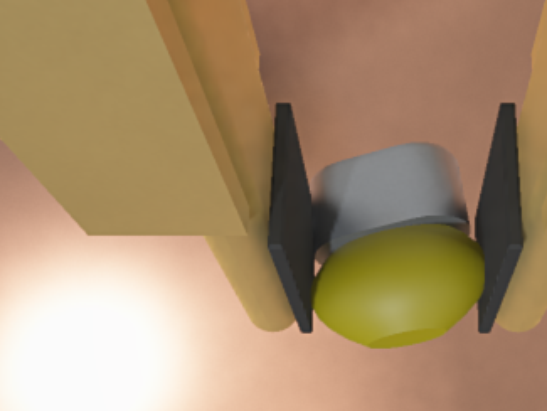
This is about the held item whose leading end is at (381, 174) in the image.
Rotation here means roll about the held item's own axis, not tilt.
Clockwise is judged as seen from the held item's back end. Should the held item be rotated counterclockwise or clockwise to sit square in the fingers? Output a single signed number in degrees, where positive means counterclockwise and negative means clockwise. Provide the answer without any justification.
-16
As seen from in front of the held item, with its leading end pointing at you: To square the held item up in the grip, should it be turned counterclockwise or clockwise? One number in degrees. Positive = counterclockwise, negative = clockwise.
+16
